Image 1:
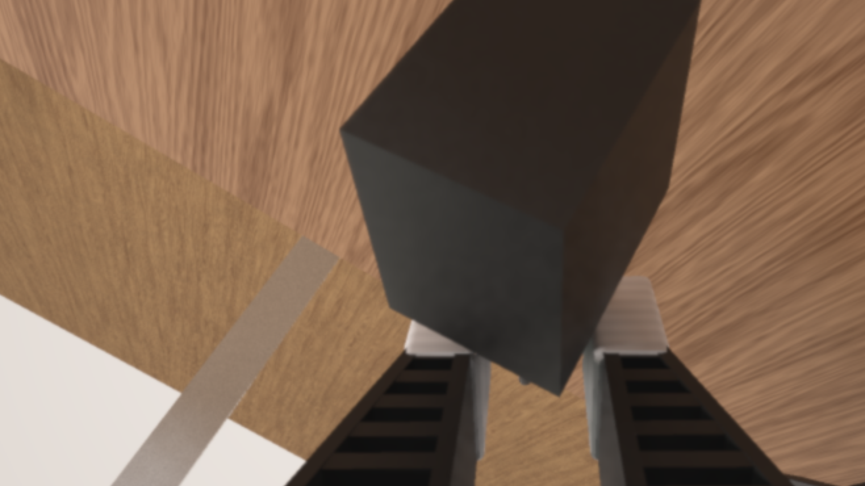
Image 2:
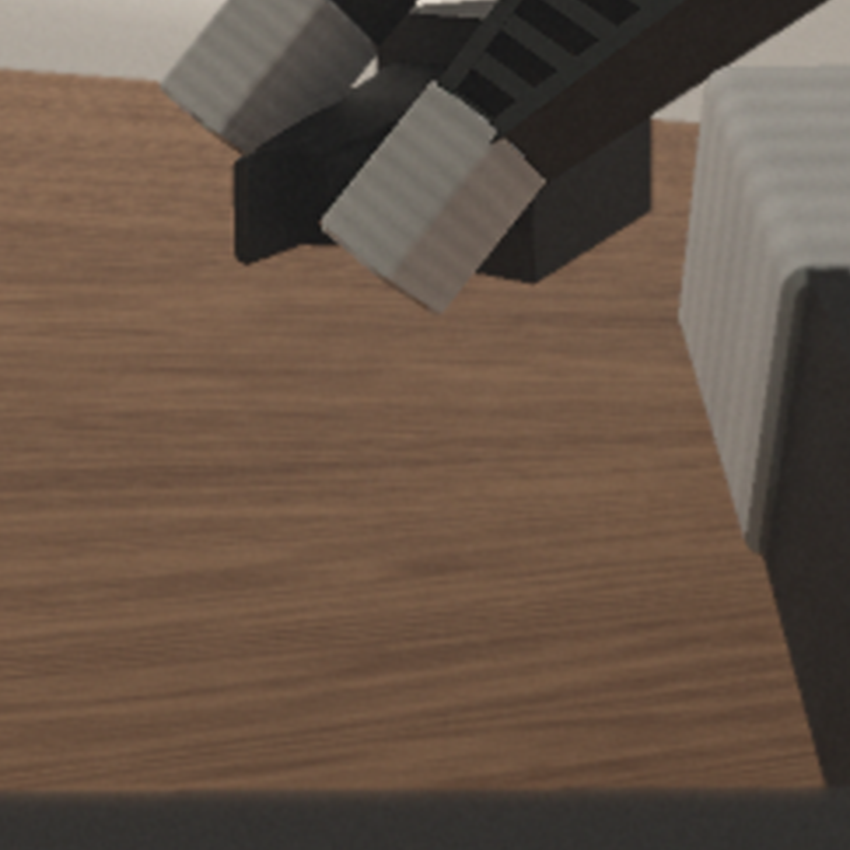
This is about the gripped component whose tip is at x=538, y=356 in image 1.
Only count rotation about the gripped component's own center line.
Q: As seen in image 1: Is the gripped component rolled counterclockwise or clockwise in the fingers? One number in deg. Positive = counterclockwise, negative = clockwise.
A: -29
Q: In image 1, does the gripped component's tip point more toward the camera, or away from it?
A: away
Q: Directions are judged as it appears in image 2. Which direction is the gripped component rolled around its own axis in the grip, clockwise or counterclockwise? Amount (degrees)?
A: 29 deg counterclockwise
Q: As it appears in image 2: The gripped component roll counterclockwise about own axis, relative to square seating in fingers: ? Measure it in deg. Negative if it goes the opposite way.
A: 29
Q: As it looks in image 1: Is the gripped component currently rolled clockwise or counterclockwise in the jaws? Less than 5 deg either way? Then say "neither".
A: clockwise
